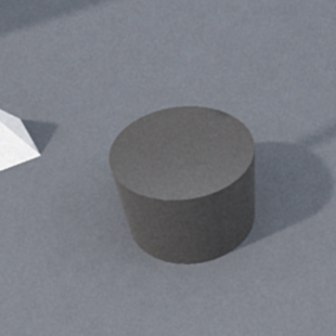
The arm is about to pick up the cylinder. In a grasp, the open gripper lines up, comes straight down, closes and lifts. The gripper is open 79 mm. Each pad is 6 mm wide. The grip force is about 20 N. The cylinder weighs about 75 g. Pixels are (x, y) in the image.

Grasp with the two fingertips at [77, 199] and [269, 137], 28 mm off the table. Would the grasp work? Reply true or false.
true
